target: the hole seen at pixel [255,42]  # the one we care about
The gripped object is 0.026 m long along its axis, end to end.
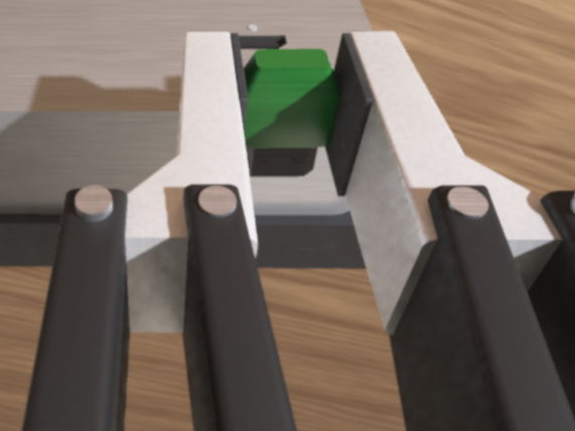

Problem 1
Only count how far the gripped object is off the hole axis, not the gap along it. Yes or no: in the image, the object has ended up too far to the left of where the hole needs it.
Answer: No

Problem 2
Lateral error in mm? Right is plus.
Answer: 7.9 mm

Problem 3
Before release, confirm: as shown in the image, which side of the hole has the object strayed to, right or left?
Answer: Right

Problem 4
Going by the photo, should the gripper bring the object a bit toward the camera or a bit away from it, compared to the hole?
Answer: A bit away from the camera, 39.7 mm.
